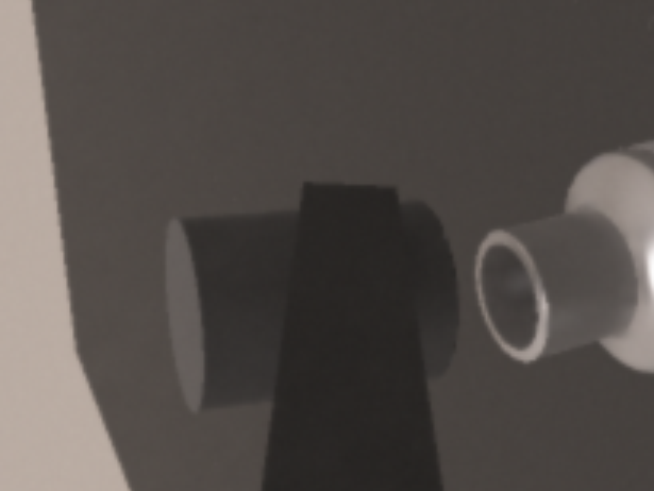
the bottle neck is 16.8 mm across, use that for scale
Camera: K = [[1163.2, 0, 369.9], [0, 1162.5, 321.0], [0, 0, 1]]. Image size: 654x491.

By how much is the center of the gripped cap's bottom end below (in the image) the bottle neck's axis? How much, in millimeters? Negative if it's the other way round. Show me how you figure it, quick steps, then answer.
Leading end at [423, 290], bottle neck at [508, 297]
Gap along the axis ≈ 10.3 mm
Pushed straight on, it lands at [496, 271]
Its miss has a component of 28.2 px up in the image
Scale that way ≈ 8.01 px/mm
Offset = 28.2 / 8.01 = 3.5 mm
So: -3.5

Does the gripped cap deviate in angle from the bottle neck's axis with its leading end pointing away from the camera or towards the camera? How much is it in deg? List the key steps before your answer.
If it were straight, the gripped cap would be seen about 66° from end-on
It's seen about 69° from end-on
Its tail end leans 69 - 66 = 3° away from the camera, so its leading end points towards the camera
So: 3° towards

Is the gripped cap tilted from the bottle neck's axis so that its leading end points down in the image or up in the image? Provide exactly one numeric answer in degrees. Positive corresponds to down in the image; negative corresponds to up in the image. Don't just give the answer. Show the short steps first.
Leading end at [423, 290]
20 mm back along its center line: [264, 307]
If it were straight, that would be at [271, 330]
The difference has a component of 24.8 px up in the image
At about 8.59 px/mm, that's 24.8 / 8.59 = 2.9 mm
Its tail end leans asin(2.9 / 20) = 8° that way, so its leading end points down in the image
So: 8

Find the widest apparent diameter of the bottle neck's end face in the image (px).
134

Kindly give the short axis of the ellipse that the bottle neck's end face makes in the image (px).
63

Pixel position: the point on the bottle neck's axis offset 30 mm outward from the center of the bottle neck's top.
[284, 358]

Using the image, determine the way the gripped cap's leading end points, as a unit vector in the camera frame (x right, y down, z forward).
[0.94, -0.11, 0.31]

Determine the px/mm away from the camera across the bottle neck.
3.8

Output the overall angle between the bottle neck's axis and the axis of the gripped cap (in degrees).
9
